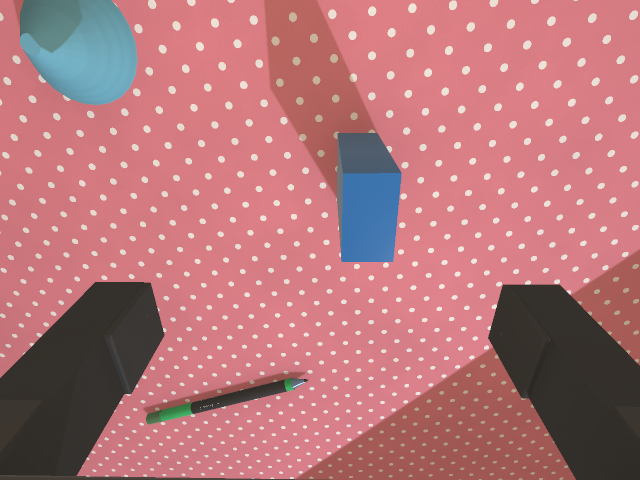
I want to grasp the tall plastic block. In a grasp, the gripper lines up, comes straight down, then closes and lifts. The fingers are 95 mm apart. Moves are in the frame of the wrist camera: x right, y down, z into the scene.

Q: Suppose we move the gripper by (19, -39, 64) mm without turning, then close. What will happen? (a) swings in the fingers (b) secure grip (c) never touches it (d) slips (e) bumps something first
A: b

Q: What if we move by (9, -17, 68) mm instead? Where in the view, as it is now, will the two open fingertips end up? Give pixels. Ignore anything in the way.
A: (241, 245) and (444, 246)

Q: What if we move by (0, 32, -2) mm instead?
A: (154, 426) and (498, 430)
